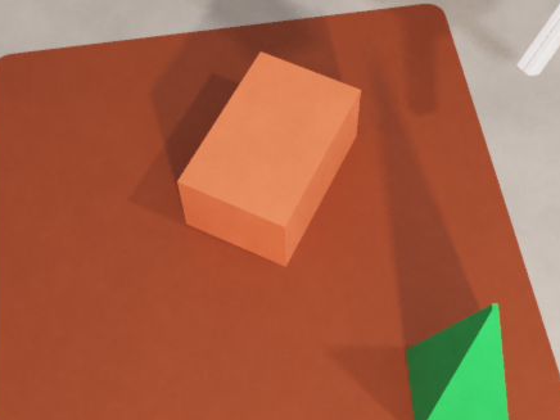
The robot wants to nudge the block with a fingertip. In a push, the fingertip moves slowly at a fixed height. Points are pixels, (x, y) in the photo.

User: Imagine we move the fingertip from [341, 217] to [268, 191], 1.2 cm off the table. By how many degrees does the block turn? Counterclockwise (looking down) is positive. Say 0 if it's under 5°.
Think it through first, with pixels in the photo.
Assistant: In the photo, it goes mostly left.
The center of mass is at [272, 157]. Projected to the push's height, it's at [273, 168].
The push's line passes below the center of mass.
Pushing left, below the center of mass, turns it clockwise.
Answer: -23
